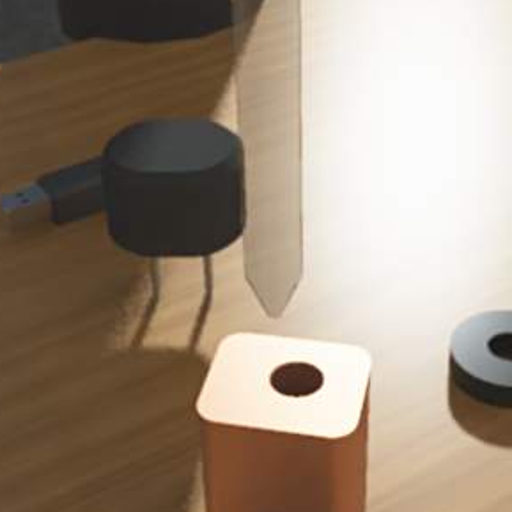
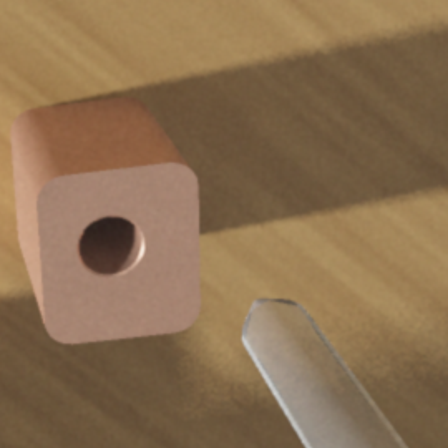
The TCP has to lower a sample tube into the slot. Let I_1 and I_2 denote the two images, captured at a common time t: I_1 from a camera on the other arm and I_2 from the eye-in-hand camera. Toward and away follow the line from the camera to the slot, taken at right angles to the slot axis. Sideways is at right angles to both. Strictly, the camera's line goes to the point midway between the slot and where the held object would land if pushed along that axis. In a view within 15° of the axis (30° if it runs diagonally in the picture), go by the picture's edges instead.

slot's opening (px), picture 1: (296, 378)
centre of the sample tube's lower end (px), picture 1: (274, 314)
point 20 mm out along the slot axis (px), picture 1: (295, 287)
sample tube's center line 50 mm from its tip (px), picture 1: (266, 8)
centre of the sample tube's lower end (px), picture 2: (260, 305)
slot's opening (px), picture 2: (110, 246)
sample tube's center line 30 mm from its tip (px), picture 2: (331, 412)
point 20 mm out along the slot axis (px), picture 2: (135, 299)
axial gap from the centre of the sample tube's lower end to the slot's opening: 26.0 mm
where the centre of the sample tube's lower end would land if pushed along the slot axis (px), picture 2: (213, 235)
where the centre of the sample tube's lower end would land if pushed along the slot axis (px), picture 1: (278, 438)
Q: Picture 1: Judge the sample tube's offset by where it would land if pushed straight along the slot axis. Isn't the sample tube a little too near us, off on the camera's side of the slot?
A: Yes
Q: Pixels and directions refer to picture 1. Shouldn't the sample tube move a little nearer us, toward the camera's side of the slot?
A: No
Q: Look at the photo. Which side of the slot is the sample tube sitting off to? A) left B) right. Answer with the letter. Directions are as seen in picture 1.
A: A
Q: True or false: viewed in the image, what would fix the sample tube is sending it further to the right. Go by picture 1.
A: True
